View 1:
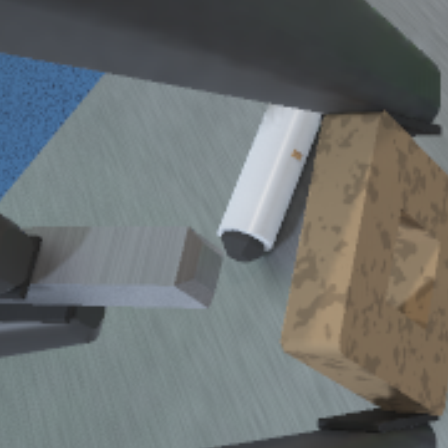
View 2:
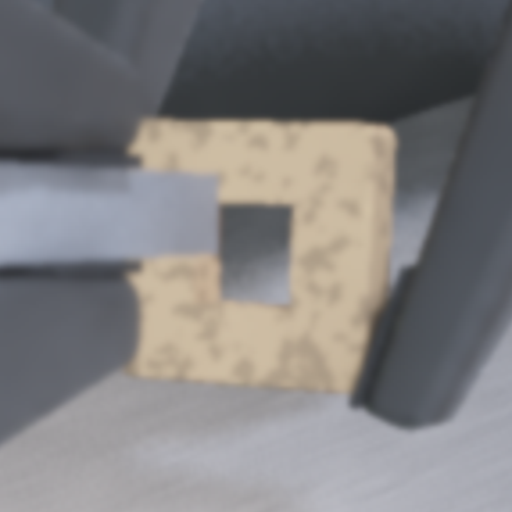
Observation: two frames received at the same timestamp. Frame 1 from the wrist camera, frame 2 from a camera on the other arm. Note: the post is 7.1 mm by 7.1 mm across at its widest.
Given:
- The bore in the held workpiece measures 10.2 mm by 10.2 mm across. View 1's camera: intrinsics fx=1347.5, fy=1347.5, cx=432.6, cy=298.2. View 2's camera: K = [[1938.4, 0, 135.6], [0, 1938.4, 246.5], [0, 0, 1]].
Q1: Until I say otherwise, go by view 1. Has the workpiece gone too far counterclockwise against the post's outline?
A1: Yes

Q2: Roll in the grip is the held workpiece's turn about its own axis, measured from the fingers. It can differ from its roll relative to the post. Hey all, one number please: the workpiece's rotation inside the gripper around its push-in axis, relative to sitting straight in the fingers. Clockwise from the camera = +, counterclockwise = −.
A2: 20°

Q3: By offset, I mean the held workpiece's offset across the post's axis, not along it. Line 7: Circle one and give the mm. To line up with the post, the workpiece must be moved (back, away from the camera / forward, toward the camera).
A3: Forward, toward the camera, 4.2 mm

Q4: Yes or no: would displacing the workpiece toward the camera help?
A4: Yes
